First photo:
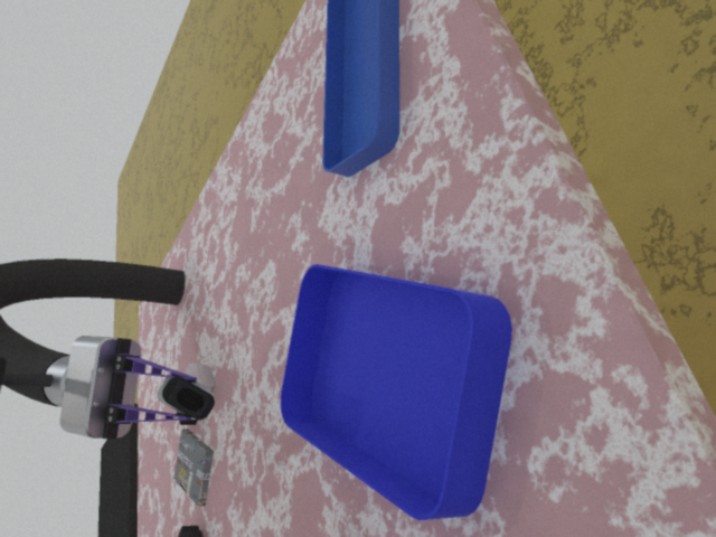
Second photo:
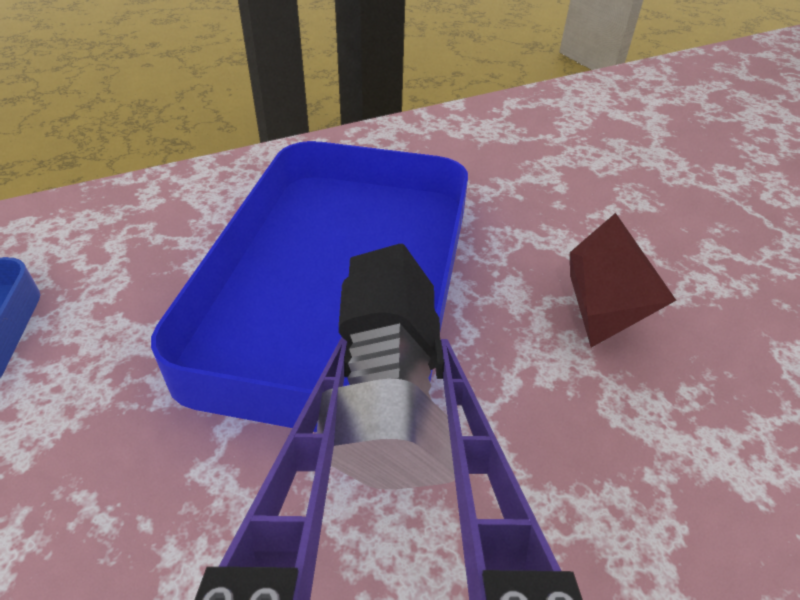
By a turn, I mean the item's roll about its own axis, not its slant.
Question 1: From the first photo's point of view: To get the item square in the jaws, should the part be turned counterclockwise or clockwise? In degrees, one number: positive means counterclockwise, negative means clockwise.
+25.6

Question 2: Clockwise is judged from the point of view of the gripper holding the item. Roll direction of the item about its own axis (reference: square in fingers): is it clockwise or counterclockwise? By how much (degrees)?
counterclockwise, 25.6°
